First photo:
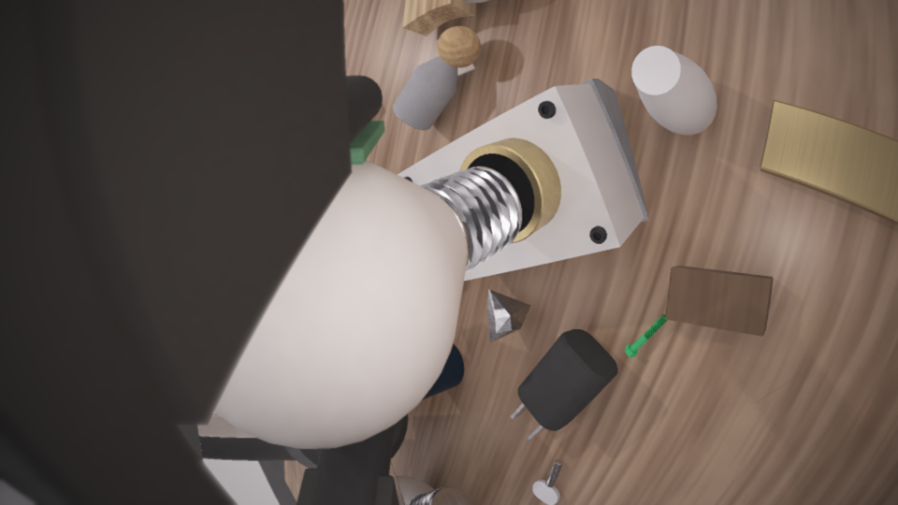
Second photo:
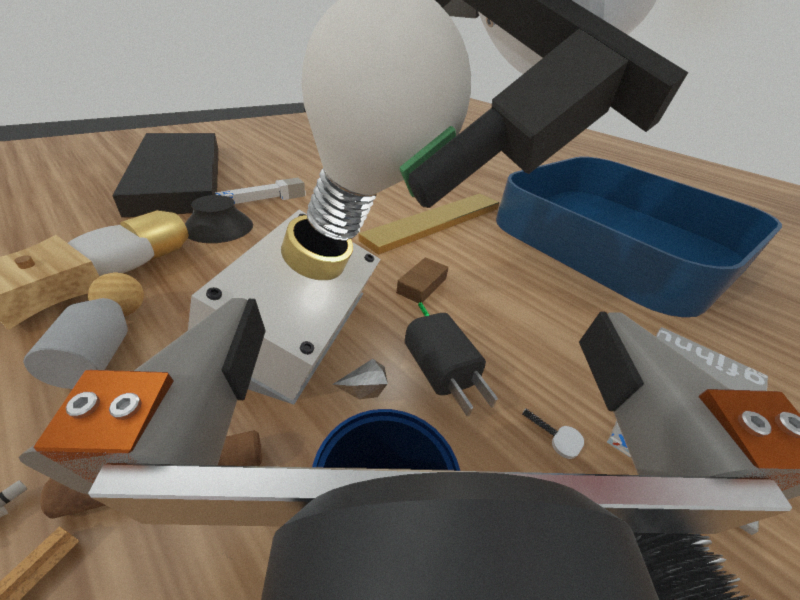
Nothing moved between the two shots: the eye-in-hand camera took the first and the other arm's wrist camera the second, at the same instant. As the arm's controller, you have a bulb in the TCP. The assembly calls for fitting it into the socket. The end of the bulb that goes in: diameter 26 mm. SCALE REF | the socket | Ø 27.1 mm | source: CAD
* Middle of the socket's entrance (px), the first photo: (496, 195)
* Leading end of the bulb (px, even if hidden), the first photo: (486, 207)
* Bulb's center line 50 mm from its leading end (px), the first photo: (349, 278)
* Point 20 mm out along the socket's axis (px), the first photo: (456, 215)
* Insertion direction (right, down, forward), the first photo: [0.64, -0.37, 0.67]
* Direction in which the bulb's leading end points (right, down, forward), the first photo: [0.64, -0.37, 0.67]
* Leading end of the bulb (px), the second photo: (332, 222)
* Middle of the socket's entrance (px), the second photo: (321, 237)
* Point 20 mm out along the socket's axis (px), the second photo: (335, 203)
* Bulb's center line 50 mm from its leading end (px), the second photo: (375, 120)
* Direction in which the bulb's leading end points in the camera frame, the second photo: [-0.43, 0.63, 0.65]
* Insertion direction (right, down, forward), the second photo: [-0.43, 0.63, 0.65]
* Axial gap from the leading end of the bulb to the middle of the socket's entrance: 9.2 mm
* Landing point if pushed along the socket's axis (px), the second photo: (326, 237)
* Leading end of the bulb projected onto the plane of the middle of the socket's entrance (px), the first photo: (503, 198)
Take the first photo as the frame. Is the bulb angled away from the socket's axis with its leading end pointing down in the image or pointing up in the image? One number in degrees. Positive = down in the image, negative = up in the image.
0
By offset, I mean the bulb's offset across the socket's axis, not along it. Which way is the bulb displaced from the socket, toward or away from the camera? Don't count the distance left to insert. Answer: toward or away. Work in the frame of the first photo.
toward
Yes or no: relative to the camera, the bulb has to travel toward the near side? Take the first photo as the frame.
No
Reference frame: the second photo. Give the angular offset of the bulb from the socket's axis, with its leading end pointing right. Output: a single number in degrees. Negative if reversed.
0
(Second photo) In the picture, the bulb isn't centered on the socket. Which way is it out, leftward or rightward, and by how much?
Rightward, 2.1 mm
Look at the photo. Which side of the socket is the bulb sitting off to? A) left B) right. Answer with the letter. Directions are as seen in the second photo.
B
